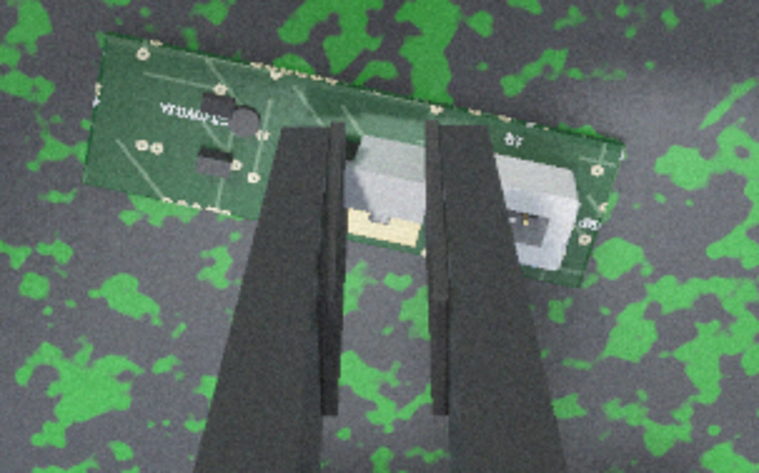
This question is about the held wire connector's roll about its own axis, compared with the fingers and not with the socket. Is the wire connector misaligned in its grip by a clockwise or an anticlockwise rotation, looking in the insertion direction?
Clockwise

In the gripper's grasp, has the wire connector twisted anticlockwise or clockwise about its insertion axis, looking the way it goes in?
Clockwise

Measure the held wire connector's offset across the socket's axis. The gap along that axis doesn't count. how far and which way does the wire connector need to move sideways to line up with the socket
16 mm right

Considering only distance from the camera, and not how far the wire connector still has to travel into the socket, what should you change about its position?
Move it farther from the camera

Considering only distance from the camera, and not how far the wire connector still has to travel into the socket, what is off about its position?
It is too close to the camera

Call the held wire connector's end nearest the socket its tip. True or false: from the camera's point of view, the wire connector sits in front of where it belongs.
True

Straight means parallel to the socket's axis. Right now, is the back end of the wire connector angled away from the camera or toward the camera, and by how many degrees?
Toward the camera, 16 degrees
